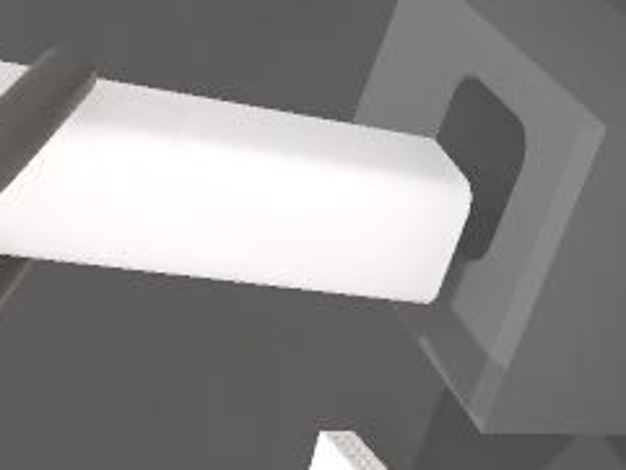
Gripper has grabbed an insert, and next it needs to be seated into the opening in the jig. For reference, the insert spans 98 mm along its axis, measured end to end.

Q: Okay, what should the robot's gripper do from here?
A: Tilt the insert's rear end 4° towards the camera, pivoting on its tip. Move the insert 6.4 mm up in the image and 4.2 mm towards the camera. Then slide it straight in.

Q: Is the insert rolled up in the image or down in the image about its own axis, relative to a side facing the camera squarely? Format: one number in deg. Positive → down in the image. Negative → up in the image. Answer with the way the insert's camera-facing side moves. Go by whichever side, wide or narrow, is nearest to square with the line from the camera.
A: 25

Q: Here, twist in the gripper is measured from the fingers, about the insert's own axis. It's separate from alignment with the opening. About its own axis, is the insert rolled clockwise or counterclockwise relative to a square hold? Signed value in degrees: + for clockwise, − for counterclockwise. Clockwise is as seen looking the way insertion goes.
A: -1
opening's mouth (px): (468, 166)
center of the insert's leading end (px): (428, 218)
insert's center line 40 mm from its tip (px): (86, 168)
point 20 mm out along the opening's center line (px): (315, 145)
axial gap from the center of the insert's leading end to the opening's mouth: 1.9 mm
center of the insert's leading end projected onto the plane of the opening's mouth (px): (442, 220)
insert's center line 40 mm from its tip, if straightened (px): (93, 182)
